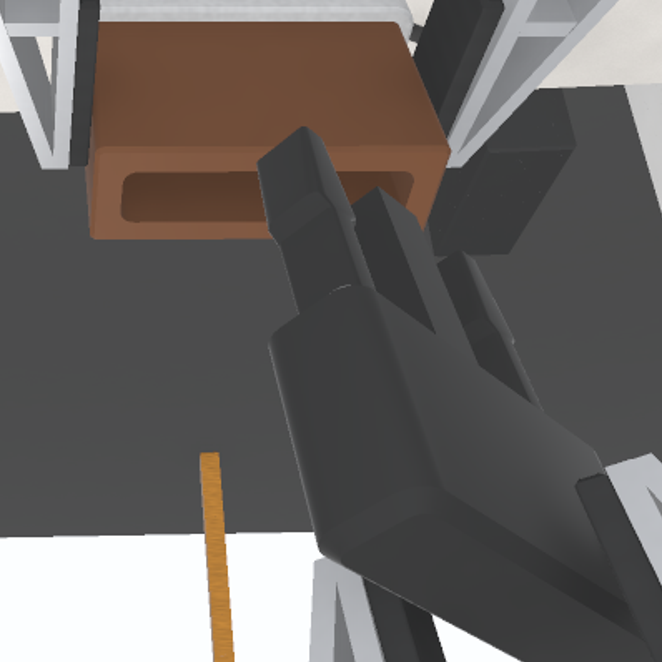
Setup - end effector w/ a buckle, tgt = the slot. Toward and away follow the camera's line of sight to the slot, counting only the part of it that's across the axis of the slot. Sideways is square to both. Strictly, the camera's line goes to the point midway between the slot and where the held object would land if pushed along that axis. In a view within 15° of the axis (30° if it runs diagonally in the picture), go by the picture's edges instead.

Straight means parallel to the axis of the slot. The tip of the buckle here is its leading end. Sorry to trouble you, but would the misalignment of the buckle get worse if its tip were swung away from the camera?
Yes

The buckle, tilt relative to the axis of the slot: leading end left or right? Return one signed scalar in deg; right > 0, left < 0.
-2

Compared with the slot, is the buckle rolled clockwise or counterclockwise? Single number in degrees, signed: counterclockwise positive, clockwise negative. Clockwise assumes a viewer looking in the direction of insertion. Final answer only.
-41

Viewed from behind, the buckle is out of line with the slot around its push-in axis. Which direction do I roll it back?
Counterclockwise

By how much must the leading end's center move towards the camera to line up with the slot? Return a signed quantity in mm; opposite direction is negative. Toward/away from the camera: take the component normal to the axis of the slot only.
-5.2

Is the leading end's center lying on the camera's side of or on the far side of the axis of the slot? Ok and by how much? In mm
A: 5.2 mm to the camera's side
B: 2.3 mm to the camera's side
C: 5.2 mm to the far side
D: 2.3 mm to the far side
A

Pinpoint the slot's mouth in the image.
(265, 197)

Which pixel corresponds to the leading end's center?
(370, 215)

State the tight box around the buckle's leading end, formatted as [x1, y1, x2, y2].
[253, 124, 477, 294]

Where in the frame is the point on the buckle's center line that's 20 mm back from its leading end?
(443, 410)

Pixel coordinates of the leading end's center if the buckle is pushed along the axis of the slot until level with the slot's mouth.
(343, 132)
